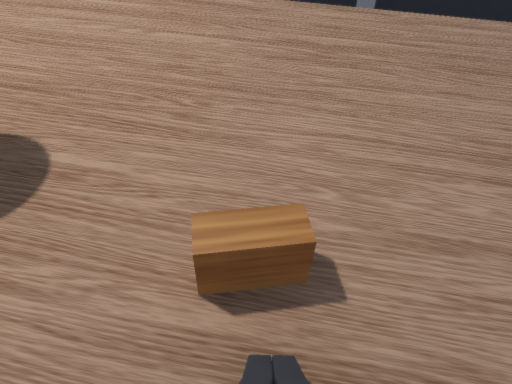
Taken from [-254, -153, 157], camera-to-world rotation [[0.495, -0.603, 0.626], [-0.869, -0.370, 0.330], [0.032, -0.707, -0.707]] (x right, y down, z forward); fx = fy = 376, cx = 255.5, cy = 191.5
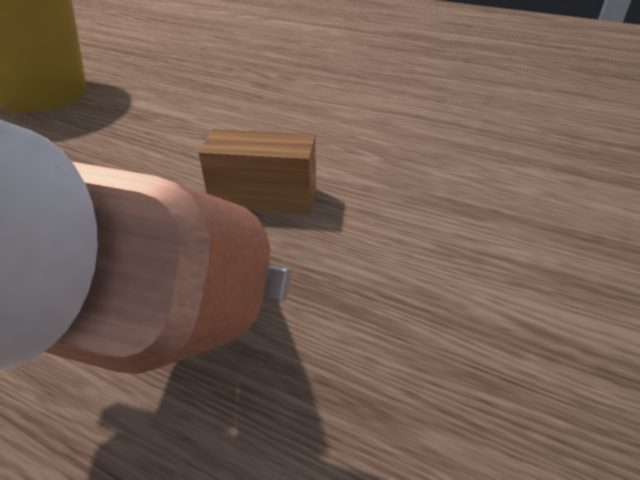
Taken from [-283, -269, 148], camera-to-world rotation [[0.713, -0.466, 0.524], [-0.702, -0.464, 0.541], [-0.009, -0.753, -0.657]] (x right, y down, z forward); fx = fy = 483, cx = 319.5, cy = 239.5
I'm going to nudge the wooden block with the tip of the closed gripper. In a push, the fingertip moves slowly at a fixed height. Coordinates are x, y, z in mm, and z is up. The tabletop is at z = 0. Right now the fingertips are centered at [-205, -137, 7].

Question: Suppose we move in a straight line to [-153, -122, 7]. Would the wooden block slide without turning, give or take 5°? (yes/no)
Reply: no

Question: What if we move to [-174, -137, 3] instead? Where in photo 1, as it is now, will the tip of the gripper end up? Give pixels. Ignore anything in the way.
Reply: [303, 317]
